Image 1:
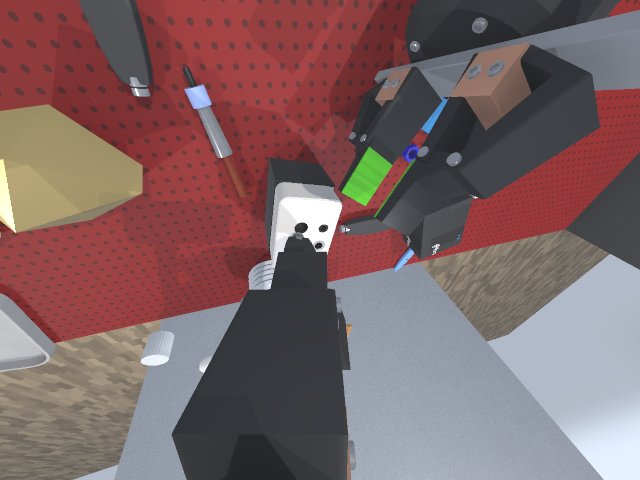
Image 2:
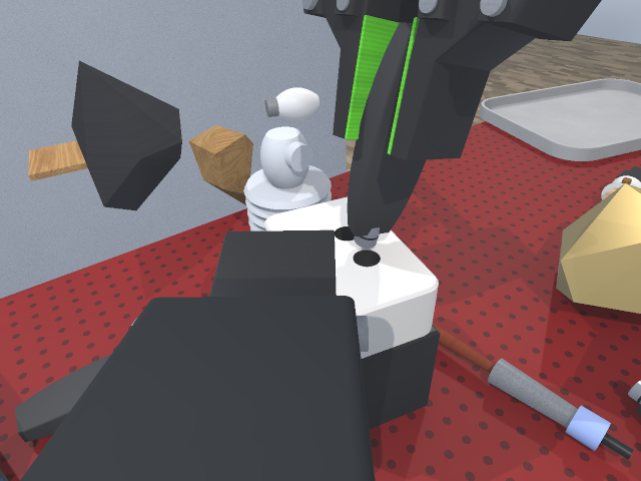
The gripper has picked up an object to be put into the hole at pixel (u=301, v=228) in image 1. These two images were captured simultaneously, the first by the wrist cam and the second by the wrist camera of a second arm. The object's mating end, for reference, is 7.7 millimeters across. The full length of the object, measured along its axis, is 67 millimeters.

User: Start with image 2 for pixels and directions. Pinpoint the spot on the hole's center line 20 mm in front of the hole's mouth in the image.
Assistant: (368, 206)
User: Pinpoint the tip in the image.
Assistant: (364, 241)
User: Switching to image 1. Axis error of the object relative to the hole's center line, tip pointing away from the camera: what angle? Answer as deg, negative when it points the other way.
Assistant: +10
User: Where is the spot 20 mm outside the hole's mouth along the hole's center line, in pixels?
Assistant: (308, 248)
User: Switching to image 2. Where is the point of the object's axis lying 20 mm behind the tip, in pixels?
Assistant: (379, 191)
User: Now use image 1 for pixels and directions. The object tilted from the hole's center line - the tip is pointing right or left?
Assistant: Right
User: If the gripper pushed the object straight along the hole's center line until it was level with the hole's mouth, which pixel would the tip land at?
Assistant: (297, 234)
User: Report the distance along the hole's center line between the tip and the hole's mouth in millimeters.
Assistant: 2.8 mm
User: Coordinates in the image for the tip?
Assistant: (297, 237)
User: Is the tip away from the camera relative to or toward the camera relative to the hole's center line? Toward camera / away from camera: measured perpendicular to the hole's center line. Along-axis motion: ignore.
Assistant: Away
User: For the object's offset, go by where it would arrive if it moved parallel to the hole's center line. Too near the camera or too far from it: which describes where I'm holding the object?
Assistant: Too far from it.
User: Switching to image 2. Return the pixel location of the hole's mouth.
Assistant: (366, 258)
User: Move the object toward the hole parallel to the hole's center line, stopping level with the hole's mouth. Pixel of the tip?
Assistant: (364, 247)
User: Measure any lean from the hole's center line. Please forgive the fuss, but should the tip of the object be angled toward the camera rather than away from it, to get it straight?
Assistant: Yes
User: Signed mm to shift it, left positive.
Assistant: -0.7 mm
